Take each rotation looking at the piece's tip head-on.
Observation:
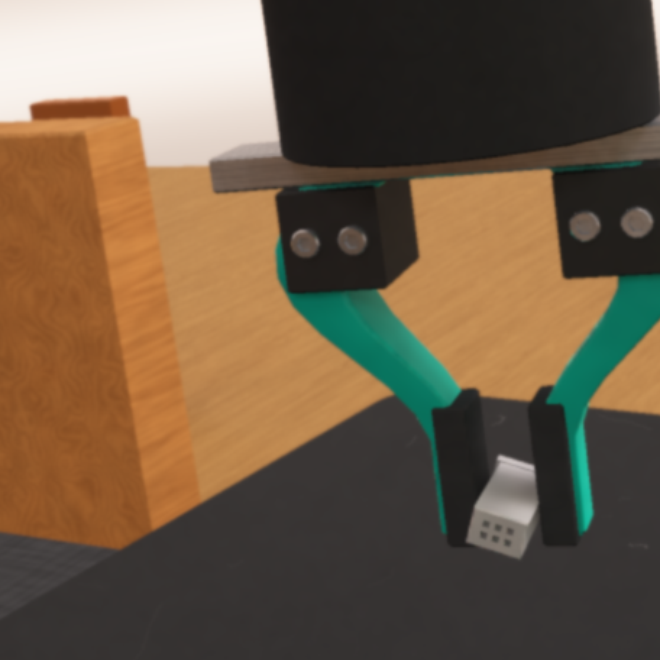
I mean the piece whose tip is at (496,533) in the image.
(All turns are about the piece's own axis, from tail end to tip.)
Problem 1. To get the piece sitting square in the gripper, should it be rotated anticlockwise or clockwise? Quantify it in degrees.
Anticlockwise, 20°
